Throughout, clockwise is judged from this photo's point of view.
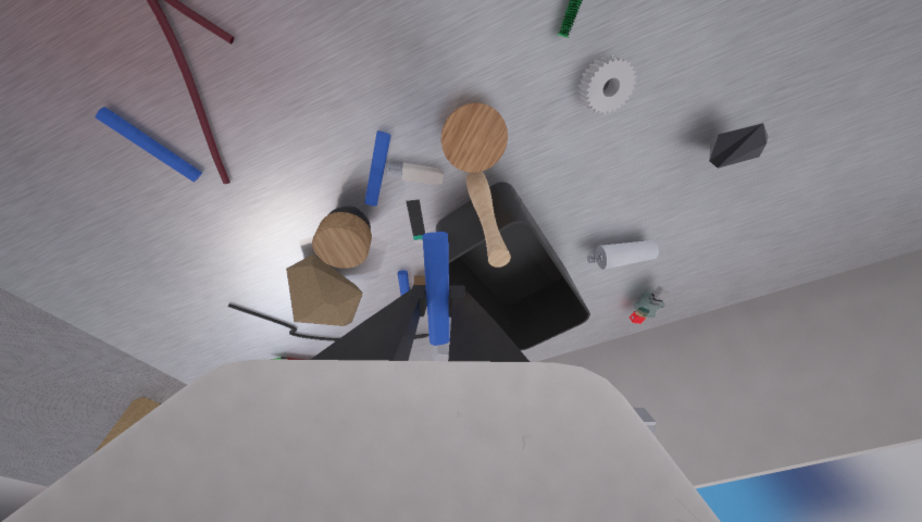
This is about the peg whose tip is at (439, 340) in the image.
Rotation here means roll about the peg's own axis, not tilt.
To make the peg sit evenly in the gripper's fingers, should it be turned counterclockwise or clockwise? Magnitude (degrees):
13° clockwise
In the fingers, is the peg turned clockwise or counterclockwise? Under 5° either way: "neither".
Counterclockwise
